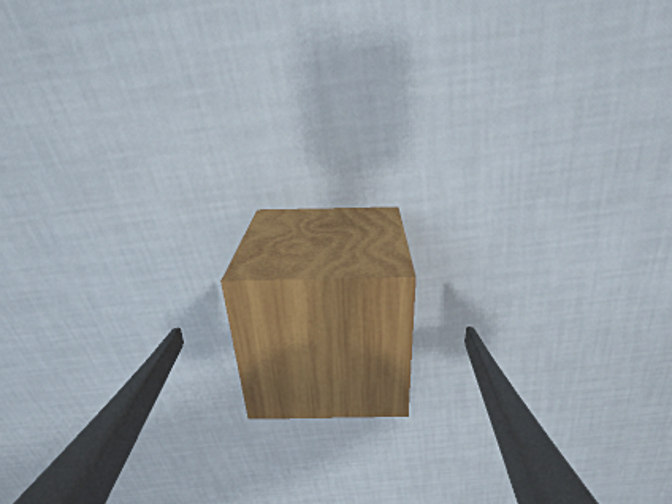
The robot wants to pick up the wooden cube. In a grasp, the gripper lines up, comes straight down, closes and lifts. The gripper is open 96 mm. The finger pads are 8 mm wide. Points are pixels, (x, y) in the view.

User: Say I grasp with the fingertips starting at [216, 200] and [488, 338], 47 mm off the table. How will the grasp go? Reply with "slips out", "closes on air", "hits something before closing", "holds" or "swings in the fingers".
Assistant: slips out
